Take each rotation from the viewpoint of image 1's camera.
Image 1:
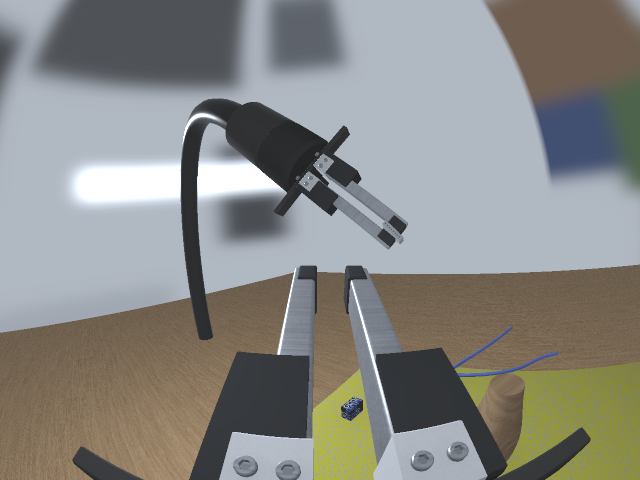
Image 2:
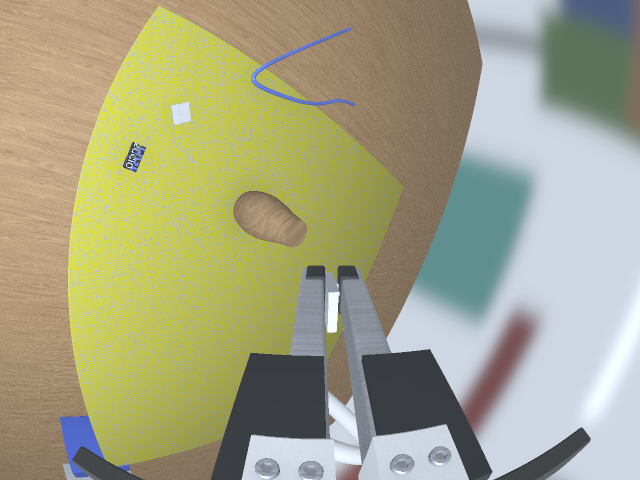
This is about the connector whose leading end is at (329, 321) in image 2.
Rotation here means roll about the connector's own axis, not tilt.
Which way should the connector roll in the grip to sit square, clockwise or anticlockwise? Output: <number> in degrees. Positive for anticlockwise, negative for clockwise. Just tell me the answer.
5.6
